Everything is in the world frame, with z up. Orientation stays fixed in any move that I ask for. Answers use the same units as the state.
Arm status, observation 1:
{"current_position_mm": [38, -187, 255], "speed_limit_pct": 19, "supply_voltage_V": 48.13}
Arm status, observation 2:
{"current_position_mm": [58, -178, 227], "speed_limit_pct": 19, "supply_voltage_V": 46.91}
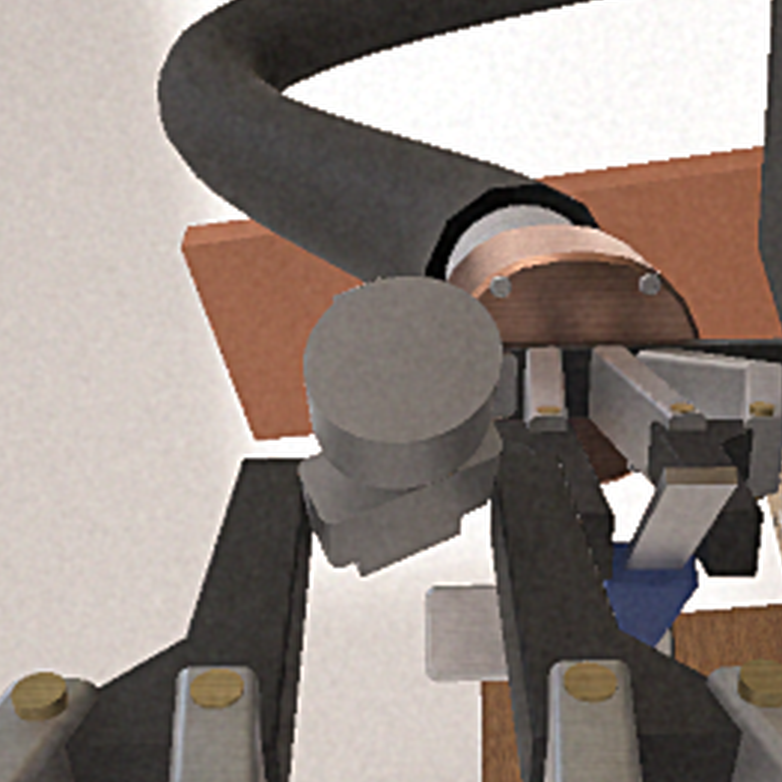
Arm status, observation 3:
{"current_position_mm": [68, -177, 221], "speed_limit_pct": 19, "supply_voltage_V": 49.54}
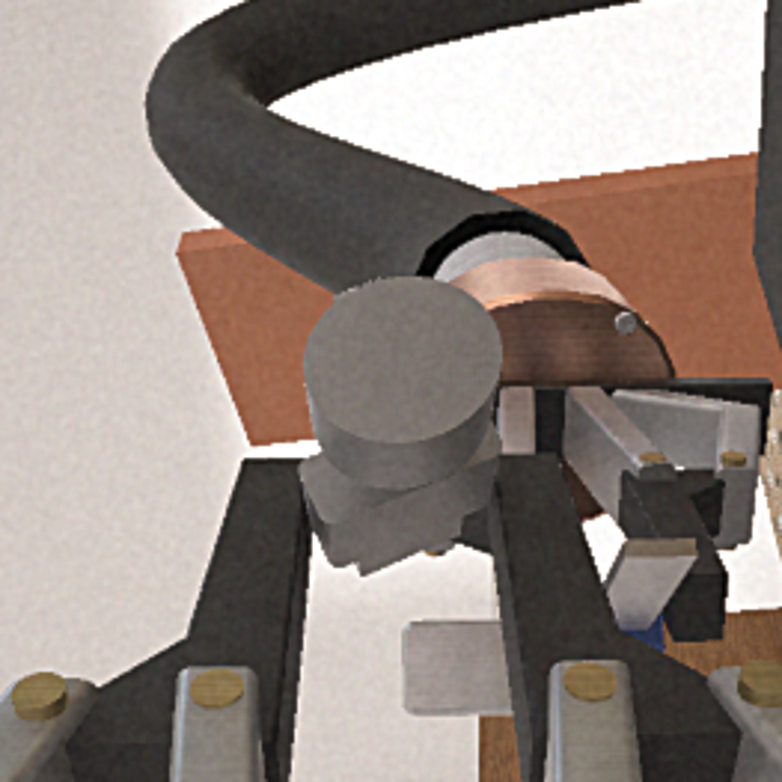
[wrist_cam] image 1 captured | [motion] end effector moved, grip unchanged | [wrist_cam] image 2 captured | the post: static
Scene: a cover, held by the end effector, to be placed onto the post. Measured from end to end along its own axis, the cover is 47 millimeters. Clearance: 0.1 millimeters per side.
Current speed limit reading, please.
19%
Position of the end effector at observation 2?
[58, -178, 227]
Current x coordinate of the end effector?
68
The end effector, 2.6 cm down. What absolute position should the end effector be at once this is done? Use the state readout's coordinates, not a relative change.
[68, -177, 195]
